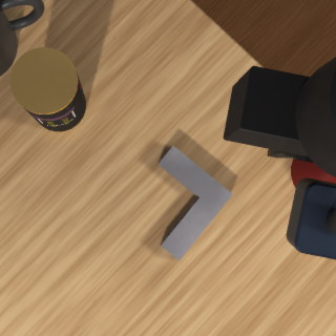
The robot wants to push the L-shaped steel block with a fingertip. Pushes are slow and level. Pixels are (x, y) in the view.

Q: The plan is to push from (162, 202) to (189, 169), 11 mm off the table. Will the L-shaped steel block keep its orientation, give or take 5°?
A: No.

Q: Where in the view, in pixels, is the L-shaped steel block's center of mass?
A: (192, 201)

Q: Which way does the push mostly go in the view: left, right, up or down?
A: up
